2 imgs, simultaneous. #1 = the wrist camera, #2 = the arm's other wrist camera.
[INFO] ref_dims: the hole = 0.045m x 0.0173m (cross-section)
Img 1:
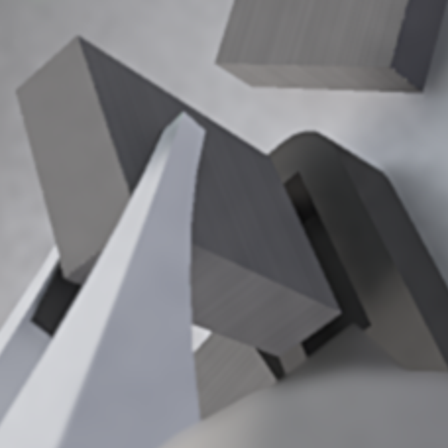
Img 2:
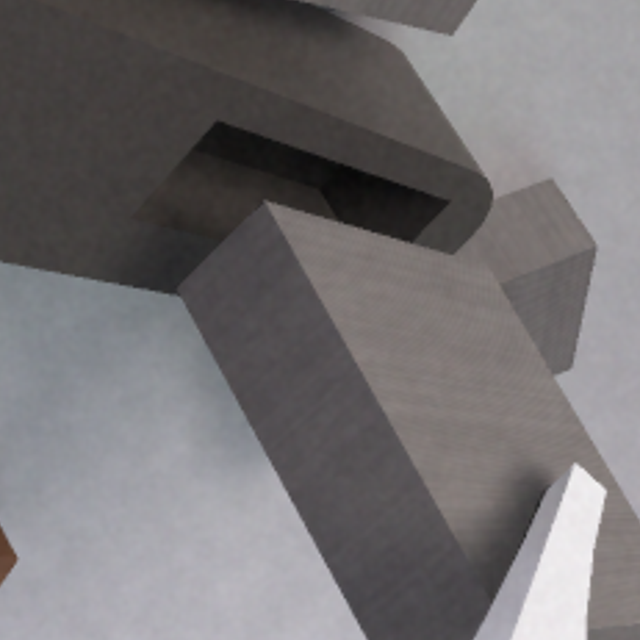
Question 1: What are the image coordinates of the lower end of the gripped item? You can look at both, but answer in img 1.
(275, 251)
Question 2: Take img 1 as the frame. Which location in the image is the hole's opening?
(304, 265)
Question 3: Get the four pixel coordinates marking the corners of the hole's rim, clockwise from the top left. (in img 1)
(246, 214), (298, 170), (371, 325), (311, 370)
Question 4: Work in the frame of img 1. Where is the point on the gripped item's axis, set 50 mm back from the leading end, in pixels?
(113, 170)
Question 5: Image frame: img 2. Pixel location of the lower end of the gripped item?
(346, 275)
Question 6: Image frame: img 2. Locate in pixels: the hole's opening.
(306, 209)
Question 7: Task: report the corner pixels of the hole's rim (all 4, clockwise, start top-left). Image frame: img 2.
(217, 120), (451, 201), (375, 278), (129, 218)
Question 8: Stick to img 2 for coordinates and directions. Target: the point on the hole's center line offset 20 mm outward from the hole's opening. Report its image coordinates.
(379, 325)
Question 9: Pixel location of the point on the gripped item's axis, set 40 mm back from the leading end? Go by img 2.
(490, 526)
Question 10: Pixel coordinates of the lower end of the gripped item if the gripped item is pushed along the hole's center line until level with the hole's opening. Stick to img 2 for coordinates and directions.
(305, 210)
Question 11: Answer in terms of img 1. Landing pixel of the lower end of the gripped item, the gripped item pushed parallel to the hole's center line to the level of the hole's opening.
(305, 265)
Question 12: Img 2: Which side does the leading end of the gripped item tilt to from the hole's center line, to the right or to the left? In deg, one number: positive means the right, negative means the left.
+2.1
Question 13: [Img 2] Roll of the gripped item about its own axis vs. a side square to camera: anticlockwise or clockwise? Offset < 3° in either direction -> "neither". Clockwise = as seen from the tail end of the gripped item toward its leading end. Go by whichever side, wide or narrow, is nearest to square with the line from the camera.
Anticlockwise
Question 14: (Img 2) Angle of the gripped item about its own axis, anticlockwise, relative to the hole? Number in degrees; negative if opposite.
-0.1
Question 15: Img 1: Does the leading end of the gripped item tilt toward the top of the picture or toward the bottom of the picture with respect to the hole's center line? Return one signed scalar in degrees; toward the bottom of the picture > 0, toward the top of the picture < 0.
+2.1
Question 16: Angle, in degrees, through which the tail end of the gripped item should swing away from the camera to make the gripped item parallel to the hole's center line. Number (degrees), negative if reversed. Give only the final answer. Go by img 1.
+1.3
